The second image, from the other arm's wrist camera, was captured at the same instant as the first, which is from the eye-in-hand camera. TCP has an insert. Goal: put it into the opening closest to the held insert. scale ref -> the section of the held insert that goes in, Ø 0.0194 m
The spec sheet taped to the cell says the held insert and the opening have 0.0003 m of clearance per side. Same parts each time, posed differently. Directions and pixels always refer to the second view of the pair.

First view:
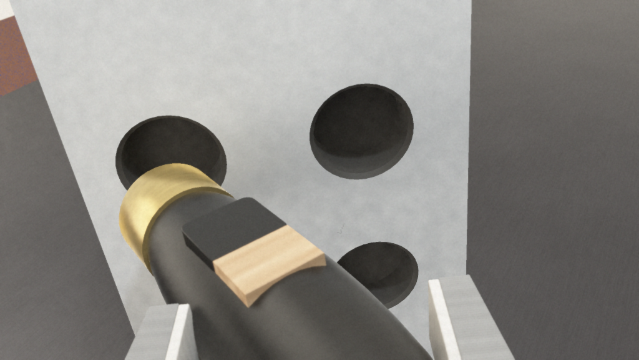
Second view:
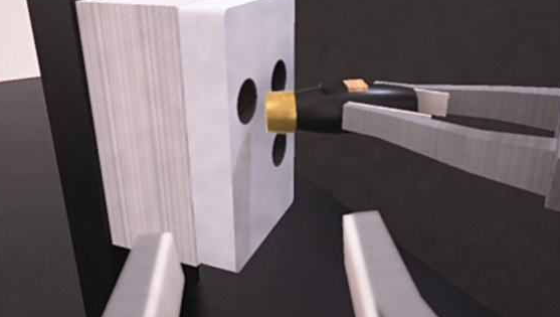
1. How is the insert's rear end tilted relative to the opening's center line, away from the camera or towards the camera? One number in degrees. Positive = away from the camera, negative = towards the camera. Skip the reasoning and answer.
25
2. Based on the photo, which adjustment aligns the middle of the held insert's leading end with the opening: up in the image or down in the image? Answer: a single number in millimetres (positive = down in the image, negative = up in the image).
-4.2
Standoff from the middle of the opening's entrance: 9.8 mm

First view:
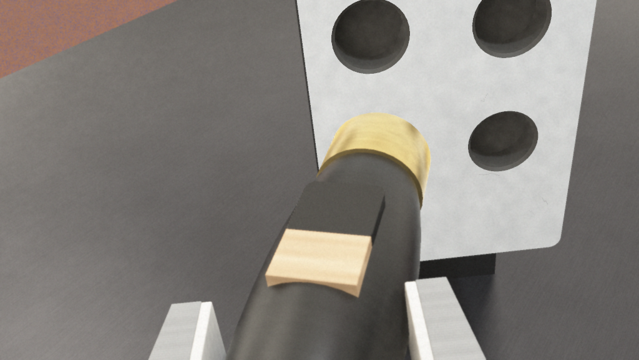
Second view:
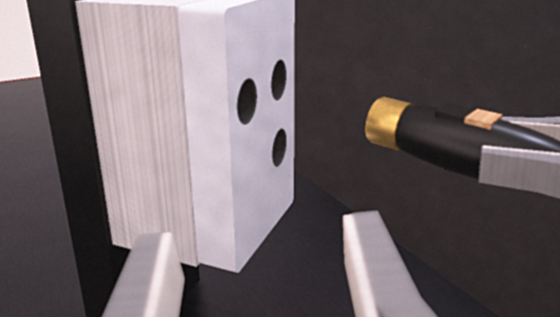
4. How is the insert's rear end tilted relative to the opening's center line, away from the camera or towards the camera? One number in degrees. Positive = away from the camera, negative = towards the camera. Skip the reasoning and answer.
-16
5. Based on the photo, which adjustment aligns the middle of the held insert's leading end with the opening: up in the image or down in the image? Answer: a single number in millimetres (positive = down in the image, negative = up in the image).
-1.0
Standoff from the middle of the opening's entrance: 61.6 mm
